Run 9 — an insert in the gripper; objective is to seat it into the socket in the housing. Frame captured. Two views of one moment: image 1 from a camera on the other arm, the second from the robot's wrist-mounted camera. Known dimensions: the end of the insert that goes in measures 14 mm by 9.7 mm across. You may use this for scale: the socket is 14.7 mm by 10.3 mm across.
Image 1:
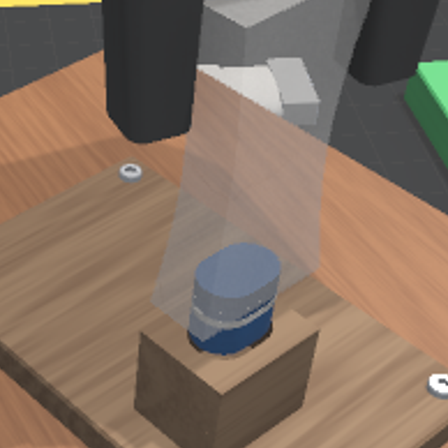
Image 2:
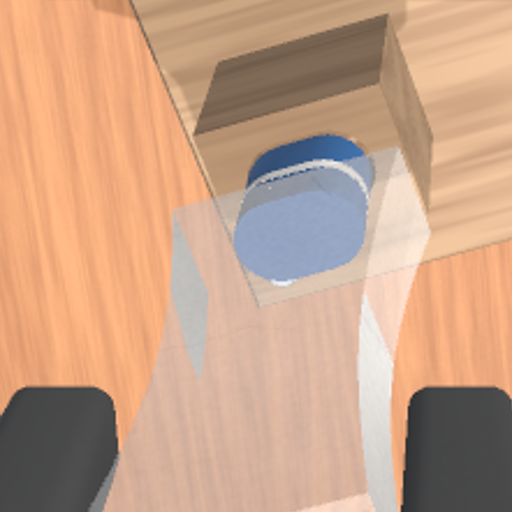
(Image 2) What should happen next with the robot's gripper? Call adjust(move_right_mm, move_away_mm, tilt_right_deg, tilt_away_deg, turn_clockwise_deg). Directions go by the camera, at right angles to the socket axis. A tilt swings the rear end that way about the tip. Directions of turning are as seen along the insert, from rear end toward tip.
adjust(0.1, 0.2, 0, 0, 0)

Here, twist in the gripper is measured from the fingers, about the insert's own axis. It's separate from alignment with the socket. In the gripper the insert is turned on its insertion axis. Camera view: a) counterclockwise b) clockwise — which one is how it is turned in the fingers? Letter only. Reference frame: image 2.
a

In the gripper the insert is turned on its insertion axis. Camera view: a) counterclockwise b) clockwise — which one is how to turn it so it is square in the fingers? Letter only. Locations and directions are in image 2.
b
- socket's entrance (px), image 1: (230, 329)
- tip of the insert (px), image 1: (229, 328)
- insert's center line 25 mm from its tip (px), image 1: (249, 202)
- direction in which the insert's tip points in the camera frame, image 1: [0.00, 0.73, 0.69]
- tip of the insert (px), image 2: (310, 175)
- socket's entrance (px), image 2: (311, 176)
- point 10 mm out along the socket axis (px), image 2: (302, 225)
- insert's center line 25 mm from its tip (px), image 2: (285, 310)
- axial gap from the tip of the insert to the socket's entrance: 0.2 mm
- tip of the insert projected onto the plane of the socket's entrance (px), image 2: (310, 174)
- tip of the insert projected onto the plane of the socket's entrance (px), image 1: (229, 329)
